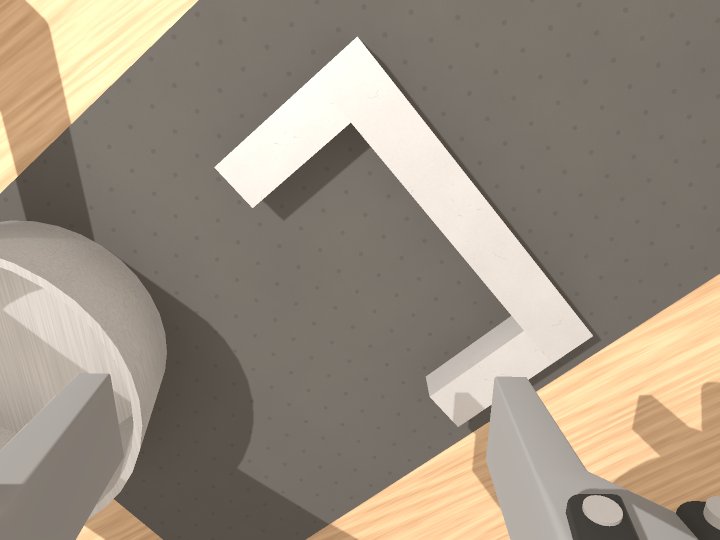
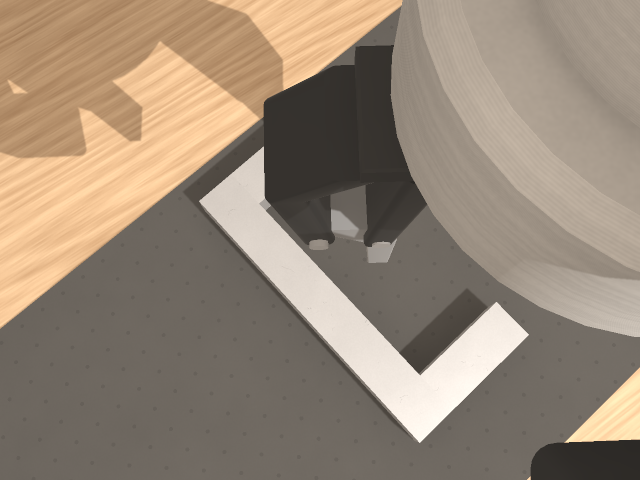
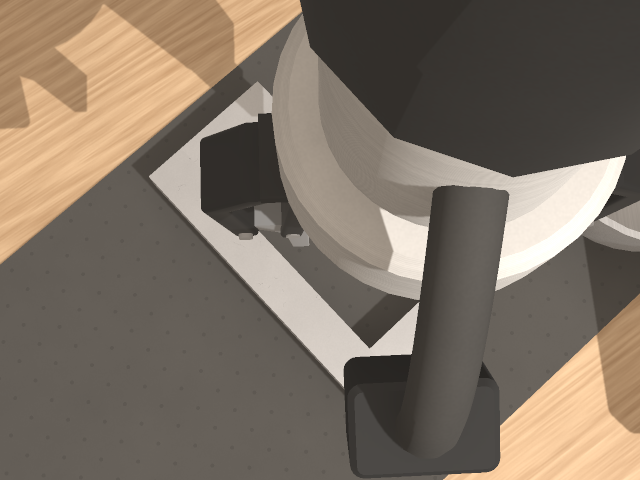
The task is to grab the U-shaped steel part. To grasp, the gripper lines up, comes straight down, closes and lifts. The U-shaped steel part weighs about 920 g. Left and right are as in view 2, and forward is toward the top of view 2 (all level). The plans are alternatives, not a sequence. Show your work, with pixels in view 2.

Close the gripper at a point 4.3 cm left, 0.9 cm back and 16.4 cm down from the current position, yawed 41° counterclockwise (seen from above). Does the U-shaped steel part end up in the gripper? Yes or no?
Open fingertips: [294, 368] and [389, 281]
Their height above the table: 0.4 cm
Way in: clear.
The fingers overlap it by 1.4 cm from their tips.
Width at the pads: 2.2 cm
Once gripped, the pads press on it head-on.
Weight: about 920 g
Center of mass: [342, 284], 2.1 cm horizontally from the middle of where it's gripped
The pads can hold that.
Answer: Yes

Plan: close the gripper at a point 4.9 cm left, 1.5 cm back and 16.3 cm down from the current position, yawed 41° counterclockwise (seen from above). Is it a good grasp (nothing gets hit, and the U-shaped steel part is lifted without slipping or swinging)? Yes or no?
Open fingertips: [282, 379] and [378, 291]
Their height above the table: 0.5 cm
Way in: clear.
The fingers overlap it by 1.3 cm from their tips.
Width at the pads: 2.3 cm
Once gripped, the pads press on it head-on.
Weight: about 920 g
Center of mass: [342, 284], 2.1 cm horizontally from the middle of where it's gripped
The pads can hold that.
Answer: Yes

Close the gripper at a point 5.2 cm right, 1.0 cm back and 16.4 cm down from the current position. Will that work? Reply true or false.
Open fingertips: [456, 327] and [586, 323]
Their height above the table: 0.4 cm
Way in: a finger hits the U-shaped steel part at [462, 342].
Answer: false

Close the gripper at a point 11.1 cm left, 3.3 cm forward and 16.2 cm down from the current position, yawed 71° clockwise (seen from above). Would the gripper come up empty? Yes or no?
Open fingertips: [199, 191] and [239, 306]
Their height above the table: 0.6 cm
Way in: clear.
The fingers overlap it by 1.3 cm from their tips.
They meet a corner or a slope.
That's too steep for friction to hold.
Answer: Yes
